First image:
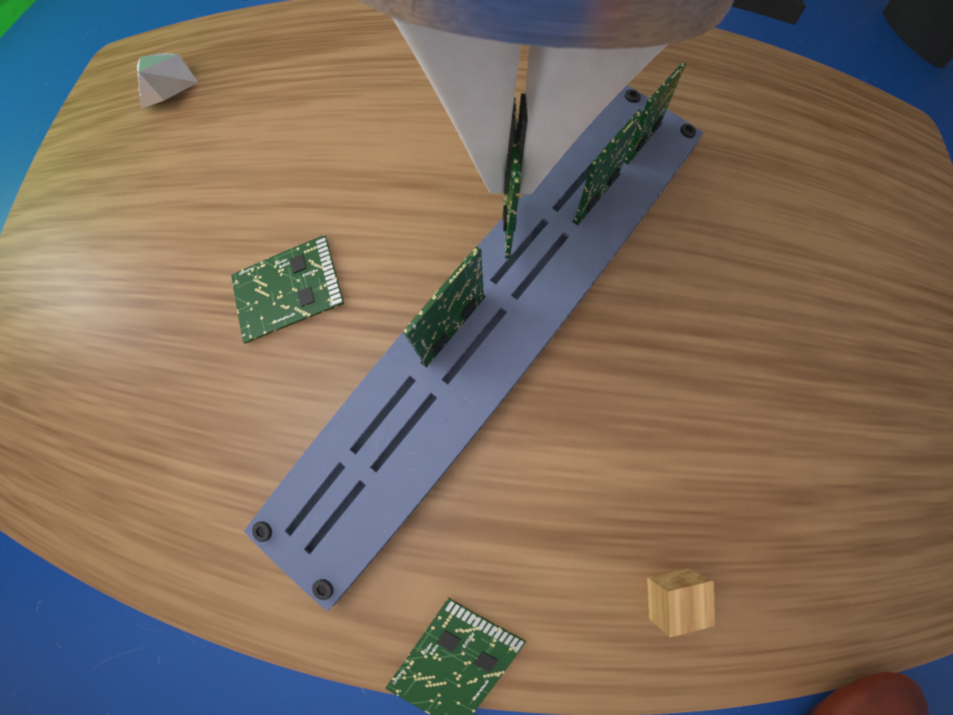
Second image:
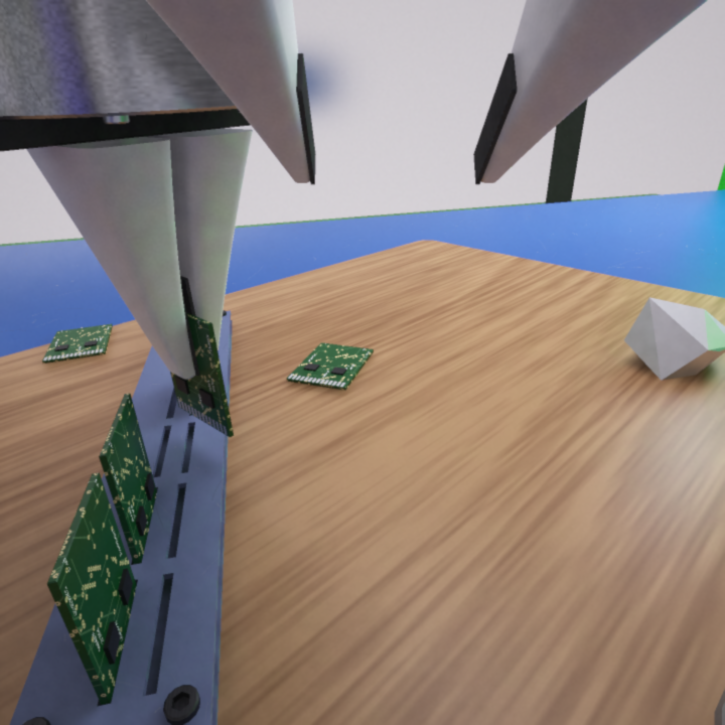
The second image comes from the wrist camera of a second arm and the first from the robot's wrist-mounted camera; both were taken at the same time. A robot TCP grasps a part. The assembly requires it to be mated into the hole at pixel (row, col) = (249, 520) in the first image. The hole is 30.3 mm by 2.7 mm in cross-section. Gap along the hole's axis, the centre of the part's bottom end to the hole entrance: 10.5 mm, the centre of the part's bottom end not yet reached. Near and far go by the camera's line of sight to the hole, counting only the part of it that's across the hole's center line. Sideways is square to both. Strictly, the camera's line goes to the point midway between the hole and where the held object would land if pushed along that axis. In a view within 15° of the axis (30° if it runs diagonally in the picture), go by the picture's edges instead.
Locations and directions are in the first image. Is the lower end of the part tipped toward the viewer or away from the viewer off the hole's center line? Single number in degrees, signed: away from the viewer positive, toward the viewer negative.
-1
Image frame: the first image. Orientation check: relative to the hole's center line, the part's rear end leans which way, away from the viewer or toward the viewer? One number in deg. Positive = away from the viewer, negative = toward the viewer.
+1
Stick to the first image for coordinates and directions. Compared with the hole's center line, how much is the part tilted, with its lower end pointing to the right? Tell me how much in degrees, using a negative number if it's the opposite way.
-2
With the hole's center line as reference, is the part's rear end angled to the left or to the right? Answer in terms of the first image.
Right
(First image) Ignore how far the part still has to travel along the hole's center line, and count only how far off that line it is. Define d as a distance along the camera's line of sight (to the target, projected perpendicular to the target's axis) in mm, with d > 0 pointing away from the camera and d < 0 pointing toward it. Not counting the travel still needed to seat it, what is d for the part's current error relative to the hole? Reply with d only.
5.7
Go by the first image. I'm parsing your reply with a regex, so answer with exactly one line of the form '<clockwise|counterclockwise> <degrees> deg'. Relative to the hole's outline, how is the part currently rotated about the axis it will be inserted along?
counterclockwise 39 deg
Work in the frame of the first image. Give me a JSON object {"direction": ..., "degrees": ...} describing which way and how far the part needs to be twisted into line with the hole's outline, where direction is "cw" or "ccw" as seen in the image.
{"direction": "cw", "degrees": 39}
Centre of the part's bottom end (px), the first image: (506, 218)
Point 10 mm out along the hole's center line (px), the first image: (521, 236)
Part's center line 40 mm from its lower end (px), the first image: (514, 138)
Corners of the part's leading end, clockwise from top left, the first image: (502, 182), (507, 182), (510, 258), (504, 258)
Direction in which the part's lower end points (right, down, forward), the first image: [0.00, 0.25, 0.97]
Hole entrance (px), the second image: (188, 445)
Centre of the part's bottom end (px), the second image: (205, 421)
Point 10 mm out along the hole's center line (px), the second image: (182, 422)
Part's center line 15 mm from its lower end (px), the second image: (197, 384)
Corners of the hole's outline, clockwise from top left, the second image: (188, 422), (195, 421), (188, 472), (179, 473)
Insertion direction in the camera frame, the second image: [0.03, 0.89, 0.45]
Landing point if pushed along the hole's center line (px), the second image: (210, 445)
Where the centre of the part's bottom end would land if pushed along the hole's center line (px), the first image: (505, 233)
